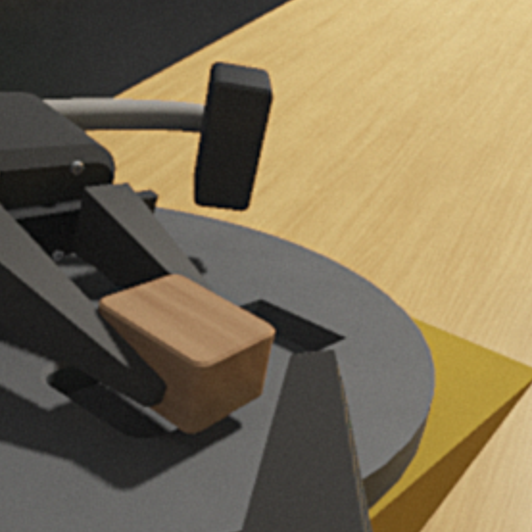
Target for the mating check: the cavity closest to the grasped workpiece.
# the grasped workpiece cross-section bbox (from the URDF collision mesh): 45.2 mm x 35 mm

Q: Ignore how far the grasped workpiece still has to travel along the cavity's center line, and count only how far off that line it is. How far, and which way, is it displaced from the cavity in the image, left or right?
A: 13 mm right
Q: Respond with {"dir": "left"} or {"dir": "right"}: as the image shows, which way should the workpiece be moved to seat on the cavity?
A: {"dir": "left"}
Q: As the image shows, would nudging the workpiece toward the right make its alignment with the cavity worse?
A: Yes
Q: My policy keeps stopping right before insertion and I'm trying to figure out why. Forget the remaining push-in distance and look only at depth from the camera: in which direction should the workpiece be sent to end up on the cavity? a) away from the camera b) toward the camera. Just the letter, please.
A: a
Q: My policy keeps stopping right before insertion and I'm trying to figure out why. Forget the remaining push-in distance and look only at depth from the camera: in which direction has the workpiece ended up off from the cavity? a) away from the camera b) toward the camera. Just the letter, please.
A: b
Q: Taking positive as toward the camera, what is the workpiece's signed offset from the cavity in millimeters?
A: +14 mm
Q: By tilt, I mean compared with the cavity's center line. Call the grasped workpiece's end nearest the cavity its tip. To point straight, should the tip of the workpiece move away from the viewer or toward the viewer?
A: toward
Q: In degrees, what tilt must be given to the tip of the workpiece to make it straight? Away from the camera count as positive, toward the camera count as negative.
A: -5°
